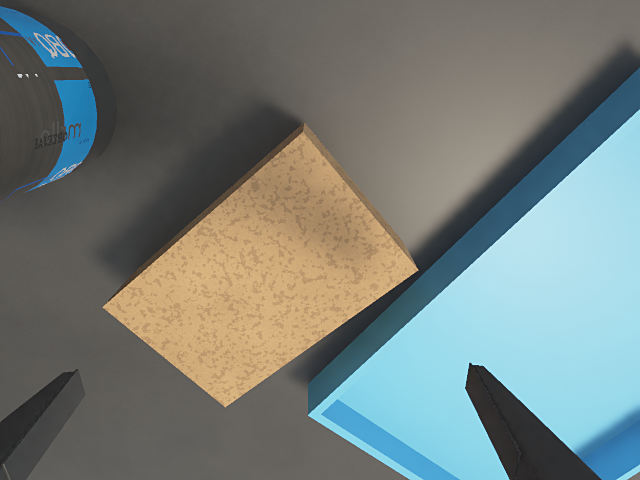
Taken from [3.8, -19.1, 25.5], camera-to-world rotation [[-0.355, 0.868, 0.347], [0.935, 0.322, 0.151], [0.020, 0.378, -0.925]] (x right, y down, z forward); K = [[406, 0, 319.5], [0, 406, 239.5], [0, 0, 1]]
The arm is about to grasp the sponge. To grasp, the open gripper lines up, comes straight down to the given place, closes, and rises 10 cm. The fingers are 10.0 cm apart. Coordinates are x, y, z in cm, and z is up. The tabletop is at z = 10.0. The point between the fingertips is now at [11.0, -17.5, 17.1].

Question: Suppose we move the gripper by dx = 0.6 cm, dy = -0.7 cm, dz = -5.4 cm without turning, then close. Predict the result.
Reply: A finger hits the sponge on the way in.

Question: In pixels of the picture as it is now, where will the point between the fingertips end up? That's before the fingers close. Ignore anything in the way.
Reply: [264, 289]

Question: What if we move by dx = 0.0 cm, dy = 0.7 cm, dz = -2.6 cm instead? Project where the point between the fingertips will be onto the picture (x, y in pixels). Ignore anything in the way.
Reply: [304, 329]

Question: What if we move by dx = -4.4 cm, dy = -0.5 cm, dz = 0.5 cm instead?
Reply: [317, 230]

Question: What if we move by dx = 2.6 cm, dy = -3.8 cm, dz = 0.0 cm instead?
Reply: [109, 411]

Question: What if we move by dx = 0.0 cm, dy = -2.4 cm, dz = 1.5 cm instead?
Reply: [165, 396]

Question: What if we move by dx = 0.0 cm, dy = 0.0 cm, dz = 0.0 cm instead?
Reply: [275, 379]

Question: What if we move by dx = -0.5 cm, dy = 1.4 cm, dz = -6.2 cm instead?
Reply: [325, 271]

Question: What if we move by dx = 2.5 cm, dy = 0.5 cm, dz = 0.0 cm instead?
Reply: [265, 450]
